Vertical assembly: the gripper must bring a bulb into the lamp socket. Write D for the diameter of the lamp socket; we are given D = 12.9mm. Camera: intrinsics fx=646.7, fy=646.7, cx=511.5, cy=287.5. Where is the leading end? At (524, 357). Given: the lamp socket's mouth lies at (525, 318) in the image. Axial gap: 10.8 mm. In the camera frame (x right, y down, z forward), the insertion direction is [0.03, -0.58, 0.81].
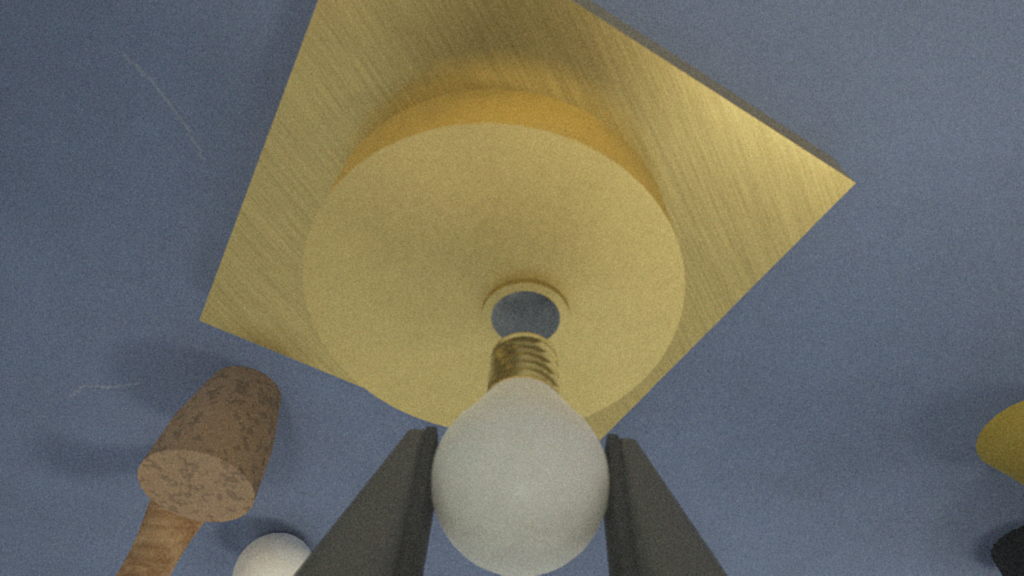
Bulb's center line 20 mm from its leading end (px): (521, 444)
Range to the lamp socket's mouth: 12.1 cm
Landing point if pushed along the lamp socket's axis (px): (525, 318)
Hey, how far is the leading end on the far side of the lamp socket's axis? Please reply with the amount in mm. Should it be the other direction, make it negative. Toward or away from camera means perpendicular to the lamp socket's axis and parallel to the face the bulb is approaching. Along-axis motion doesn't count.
0.0
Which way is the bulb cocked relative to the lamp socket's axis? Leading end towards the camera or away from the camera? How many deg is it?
Away, 3°
